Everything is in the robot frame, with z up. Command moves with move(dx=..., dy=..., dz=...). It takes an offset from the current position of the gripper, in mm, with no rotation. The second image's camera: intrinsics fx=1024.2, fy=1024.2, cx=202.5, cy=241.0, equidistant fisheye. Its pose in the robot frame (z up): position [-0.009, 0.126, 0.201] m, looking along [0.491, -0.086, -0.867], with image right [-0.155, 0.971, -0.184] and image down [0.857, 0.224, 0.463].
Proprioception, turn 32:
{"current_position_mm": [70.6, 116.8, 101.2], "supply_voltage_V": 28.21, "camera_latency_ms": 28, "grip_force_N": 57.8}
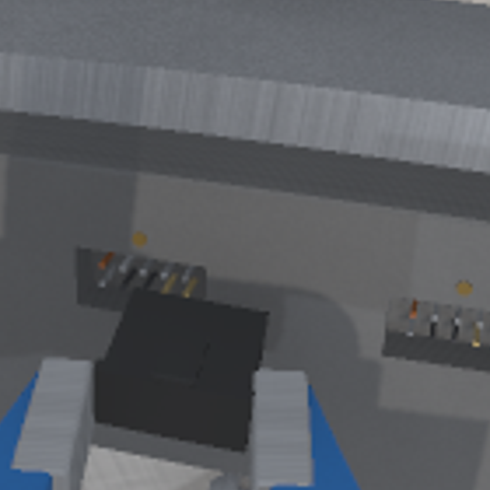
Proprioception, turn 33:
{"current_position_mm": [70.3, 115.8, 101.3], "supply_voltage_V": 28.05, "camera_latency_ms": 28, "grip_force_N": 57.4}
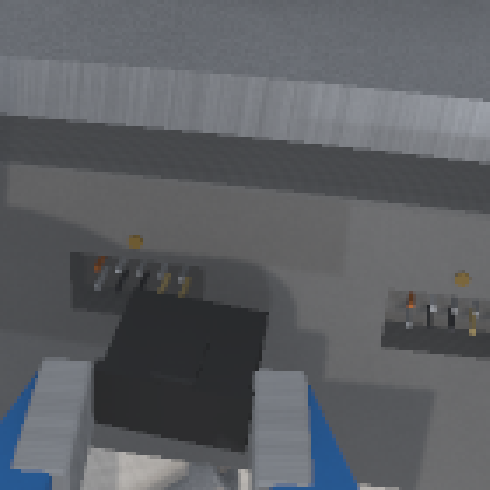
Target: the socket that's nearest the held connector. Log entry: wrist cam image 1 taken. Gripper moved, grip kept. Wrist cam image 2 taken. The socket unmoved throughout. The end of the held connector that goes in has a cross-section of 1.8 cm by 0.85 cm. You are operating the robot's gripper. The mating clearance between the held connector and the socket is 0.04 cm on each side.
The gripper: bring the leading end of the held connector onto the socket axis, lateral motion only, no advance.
move(dx=-0.9, dy=-9.6, dz=0.0)
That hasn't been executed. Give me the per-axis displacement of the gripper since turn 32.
[-0.3, -1.0, 0.1]
